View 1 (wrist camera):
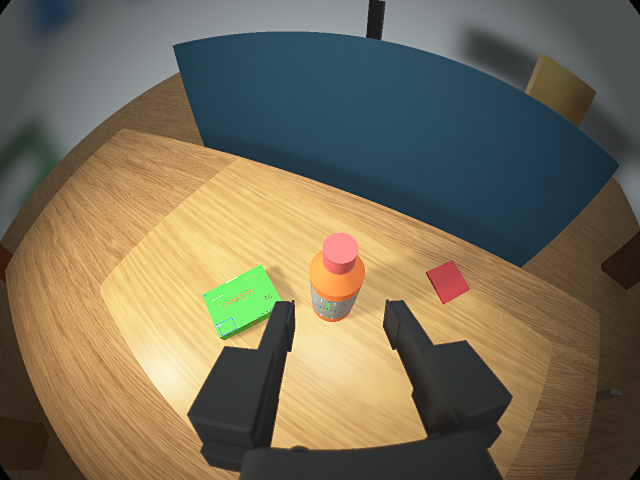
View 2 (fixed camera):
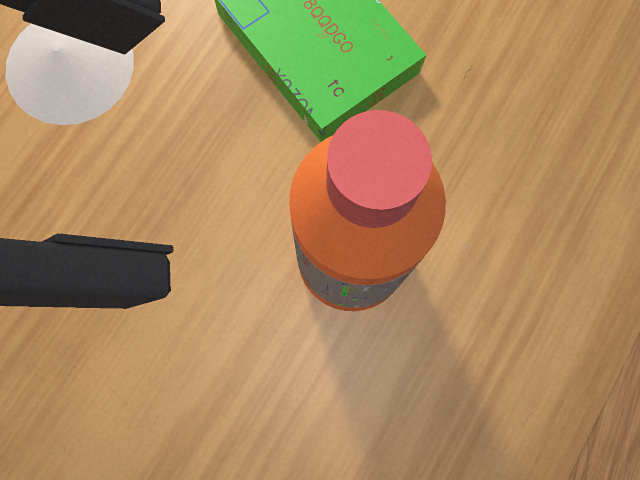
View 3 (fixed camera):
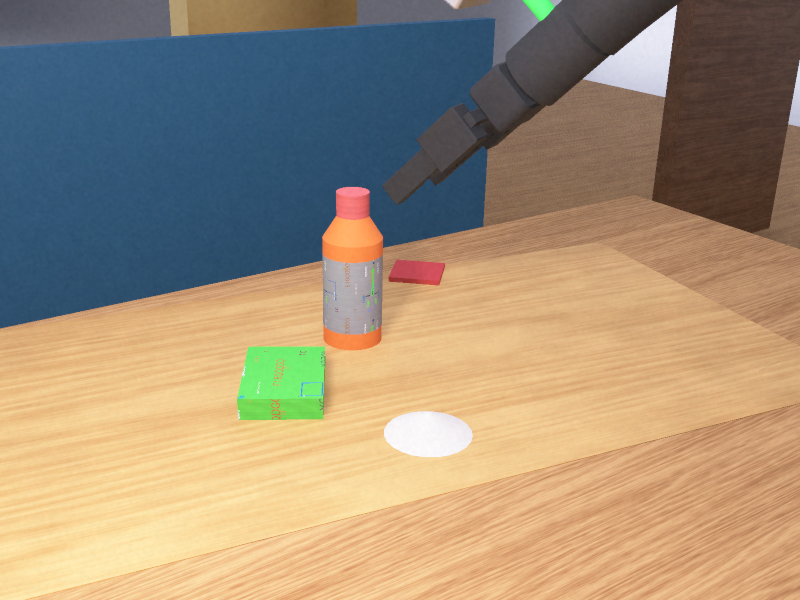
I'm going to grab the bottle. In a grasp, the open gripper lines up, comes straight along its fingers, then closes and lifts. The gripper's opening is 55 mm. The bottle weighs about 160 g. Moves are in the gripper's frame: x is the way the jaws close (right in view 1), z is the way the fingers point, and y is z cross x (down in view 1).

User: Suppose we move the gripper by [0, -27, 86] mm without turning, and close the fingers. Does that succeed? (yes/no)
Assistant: yes

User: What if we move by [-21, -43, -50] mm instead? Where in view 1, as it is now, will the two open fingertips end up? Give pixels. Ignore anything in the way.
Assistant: [224, 276] and [374, 278]

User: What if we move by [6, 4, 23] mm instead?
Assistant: [306, 303] and [383, 302]

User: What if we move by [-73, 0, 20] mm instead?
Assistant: [201, 294] and [272, 298]

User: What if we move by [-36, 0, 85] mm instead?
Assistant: [266, 268] and [324, 269]

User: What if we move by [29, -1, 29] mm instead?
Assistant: [338, 293] and [411, 291]

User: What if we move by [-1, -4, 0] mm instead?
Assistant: [292, 308] and [382, 307]

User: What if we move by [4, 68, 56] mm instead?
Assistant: [307, 346] and [365, 346]

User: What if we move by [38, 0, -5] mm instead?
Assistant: [358, 318] and [441, 313]
